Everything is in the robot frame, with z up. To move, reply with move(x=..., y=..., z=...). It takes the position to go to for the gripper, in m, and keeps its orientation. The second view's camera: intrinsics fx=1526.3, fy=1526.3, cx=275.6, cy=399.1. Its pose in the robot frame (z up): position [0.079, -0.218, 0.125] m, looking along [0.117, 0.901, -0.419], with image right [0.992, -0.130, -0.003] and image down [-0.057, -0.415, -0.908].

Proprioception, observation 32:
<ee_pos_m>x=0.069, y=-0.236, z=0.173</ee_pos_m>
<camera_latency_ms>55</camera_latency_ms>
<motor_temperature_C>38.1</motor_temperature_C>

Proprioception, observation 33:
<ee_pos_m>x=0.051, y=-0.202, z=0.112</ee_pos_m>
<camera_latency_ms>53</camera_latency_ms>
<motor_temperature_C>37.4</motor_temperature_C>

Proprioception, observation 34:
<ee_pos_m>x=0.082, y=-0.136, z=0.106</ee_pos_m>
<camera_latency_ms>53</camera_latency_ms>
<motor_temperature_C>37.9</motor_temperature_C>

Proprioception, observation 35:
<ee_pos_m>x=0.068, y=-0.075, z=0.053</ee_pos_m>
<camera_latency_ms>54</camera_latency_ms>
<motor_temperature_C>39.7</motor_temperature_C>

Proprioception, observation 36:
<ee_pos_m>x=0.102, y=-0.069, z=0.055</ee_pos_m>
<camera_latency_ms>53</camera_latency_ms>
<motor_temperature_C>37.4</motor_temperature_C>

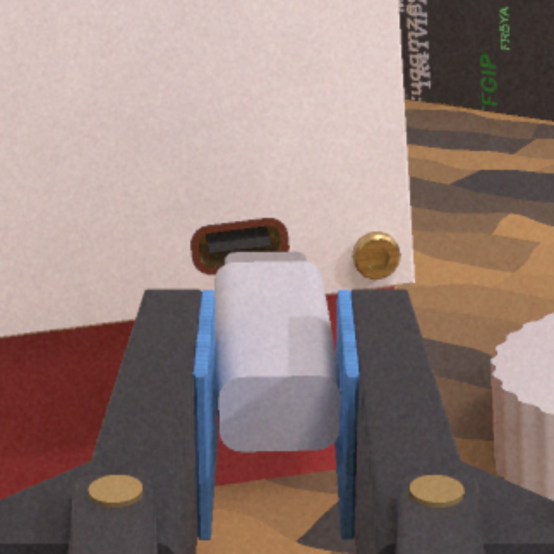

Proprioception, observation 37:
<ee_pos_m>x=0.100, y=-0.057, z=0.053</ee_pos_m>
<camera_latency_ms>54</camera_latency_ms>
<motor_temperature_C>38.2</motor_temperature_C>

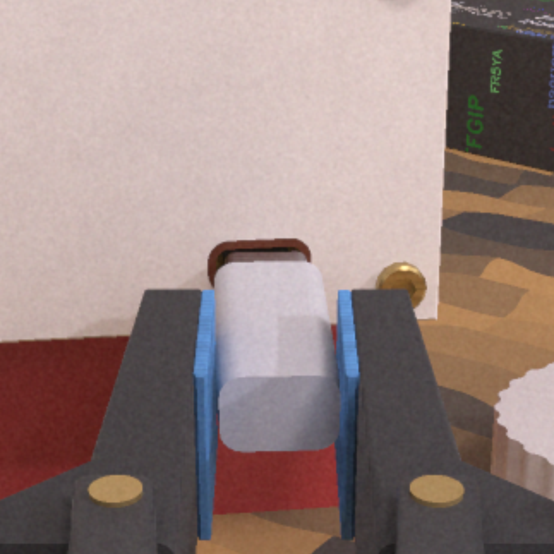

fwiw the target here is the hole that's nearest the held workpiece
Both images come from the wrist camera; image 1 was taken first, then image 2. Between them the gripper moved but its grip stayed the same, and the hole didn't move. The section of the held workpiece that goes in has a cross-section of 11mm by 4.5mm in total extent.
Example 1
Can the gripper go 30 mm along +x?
move(x=0.130, y=-0.057, z=0.053)
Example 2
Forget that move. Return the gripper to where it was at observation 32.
move(x=0.069, y=-0.236, z=0.173)
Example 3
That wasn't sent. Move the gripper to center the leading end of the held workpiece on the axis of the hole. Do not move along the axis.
move(x=0.099, y=-0.057, z=0.053)
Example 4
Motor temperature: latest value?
38.2 C
